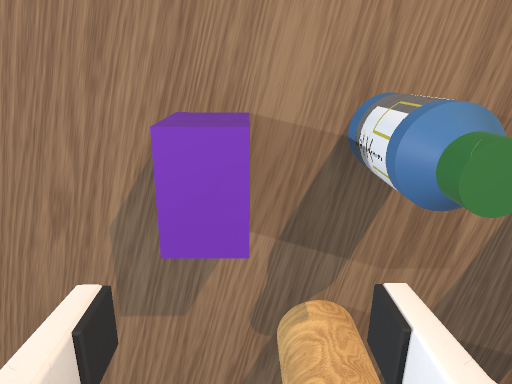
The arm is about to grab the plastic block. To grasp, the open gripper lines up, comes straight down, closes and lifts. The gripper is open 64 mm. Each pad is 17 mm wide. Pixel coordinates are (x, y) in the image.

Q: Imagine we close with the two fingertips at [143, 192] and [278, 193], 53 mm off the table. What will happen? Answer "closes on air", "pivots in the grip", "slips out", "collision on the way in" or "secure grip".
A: secure grip
